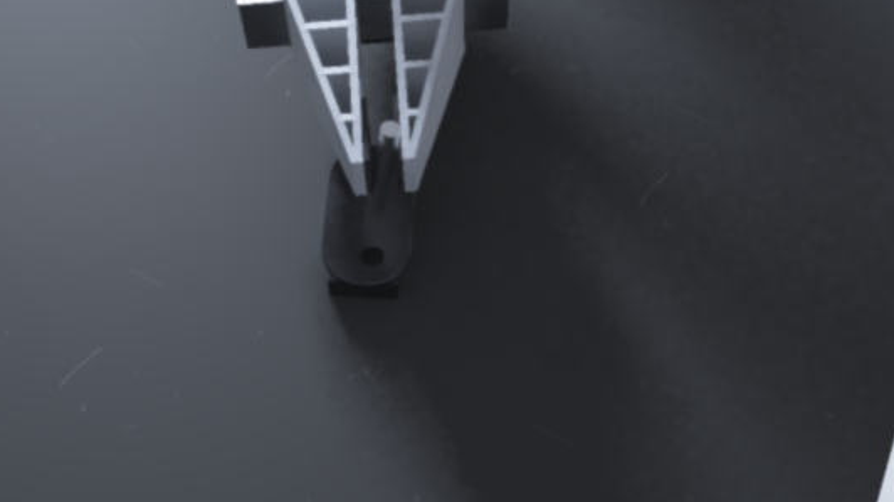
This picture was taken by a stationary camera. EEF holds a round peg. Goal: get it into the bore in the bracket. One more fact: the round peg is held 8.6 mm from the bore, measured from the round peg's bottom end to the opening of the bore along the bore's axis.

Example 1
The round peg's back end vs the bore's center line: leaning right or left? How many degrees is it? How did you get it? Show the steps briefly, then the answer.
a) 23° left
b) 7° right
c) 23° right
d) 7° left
Tip at (372, 226)
50 mm back along its center line: (389, 133)
If it were straight, that would be at (371, 133)
The difference has a component of 18.3 px right
At about 3.05 px/mm, that's 18.3 / 3.05 = 6.0 mm
Its back end leans asin(6.0 / 50) = 7° that way, so its tip points left
=> b

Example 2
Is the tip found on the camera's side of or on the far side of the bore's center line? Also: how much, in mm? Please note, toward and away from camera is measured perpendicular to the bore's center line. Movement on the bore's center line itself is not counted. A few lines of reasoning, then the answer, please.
Tip at (372, 226), bore at (372, 256)
Gap along the axis ≈ 8.6 mm
Pushed straight in, it lands at (372, 240)
Its miss has a component of 15.8 px away from the camera
Scale that way ≈ 2.22 px/mm
Offset = 15.8 / 2.22 = 7.1 mm
=> Far side, 7.1 mm

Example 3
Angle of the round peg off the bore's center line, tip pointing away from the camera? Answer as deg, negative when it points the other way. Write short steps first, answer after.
If it were straight, the round peg would be seen about 37° from end-on
It's seen about 38° from end-on
Its back end leans 38 - 37 = 1° away from the camera, so its tip points towards the camera
=> -1
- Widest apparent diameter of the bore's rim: 24 px
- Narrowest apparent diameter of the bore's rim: 19 px
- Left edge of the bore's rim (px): (360, 256)
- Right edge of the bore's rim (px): (384, 256)
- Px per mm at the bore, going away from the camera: 2.2
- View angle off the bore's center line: 36°
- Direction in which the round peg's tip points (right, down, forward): [-0.12, 0.51, 0.85]
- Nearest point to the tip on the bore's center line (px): (372, 242)
